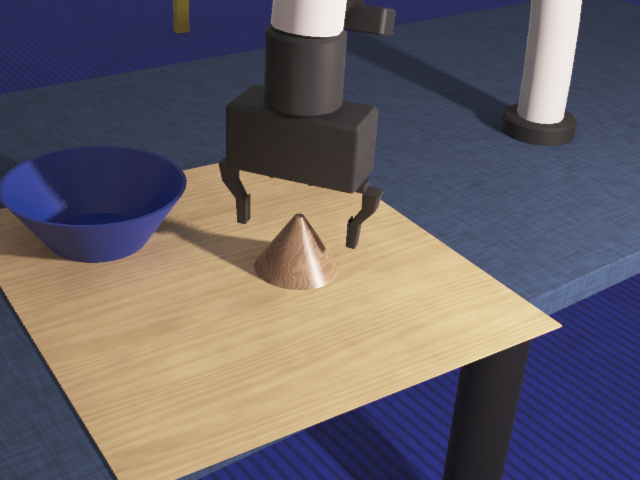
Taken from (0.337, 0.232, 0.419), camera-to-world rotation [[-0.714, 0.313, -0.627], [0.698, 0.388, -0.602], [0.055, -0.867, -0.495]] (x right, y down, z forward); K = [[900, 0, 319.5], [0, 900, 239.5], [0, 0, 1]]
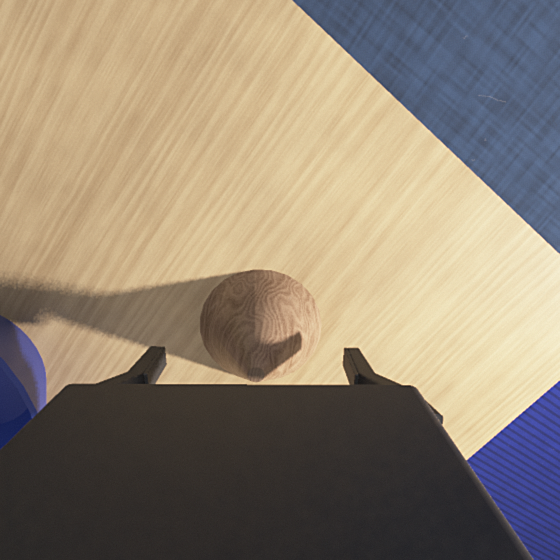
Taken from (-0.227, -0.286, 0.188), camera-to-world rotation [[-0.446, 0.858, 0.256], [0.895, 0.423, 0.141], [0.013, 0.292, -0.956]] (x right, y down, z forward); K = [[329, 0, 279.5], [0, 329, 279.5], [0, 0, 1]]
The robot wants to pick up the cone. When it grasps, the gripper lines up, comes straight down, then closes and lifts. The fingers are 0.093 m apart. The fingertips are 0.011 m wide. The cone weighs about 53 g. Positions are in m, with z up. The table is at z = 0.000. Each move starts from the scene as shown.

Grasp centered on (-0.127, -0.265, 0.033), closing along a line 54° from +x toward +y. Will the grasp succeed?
No

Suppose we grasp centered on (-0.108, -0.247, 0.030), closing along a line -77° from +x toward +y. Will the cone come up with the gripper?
No.
